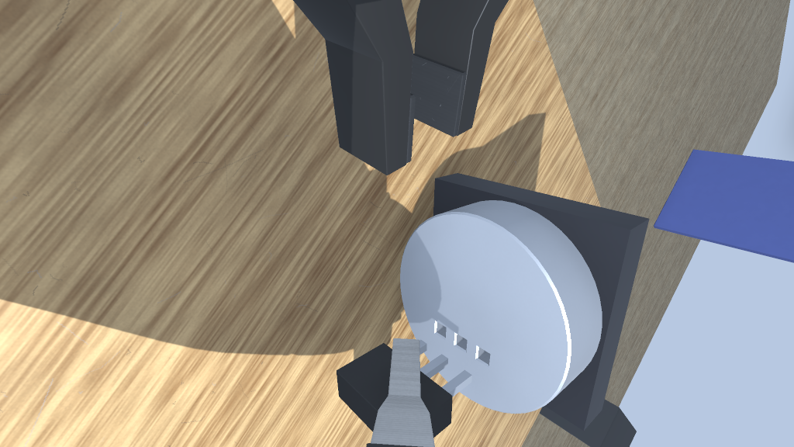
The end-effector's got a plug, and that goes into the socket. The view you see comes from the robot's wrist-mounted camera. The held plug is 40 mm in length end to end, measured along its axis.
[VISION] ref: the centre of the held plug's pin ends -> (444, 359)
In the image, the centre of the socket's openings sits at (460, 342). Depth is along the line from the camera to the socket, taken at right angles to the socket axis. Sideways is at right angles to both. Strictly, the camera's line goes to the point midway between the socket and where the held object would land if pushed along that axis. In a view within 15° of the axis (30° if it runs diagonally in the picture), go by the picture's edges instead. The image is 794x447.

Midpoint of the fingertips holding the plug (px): (405, 378)
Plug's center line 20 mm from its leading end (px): (408, 384)
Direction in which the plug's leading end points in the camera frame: [0.76, -0.28, 0.58]
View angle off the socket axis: 50 degrees
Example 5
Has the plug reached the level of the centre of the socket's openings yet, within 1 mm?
No
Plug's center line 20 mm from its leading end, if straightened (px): (409, 382)
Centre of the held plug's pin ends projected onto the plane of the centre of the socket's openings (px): (469, 344)
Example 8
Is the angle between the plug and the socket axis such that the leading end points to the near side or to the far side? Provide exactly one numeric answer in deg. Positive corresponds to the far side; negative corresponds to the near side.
-2
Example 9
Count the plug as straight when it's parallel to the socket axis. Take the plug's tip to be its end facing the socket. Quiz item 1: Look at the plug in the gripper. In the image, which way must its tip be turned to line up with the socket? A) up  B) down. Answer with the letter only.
B
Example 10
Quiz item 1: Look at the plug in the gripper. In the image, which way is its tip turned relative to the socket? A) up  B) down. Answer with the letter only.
A
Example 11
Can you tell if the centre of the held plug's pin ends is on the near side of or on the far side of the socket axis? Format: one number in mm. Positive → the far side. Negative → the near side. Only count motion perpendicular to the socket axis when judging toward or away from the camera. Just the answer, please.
-4.6
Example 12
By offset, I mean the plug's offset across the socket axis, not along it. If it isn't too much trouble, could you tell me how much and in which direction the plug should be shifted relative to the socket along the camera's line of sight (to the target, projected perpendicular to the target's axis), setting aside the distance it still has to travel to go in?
4.6 mm away from the camera
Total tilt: 3 degrees
